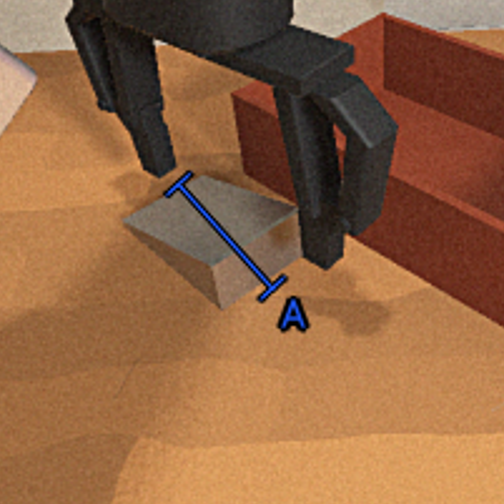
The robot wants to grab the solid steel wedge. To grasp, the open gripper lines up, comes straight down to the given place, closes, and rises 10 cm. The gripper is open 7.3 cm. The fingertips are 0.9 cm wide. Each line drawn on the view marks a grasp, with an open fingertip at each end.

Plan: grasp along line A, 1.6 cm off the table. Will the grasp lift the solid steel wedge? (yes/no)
no
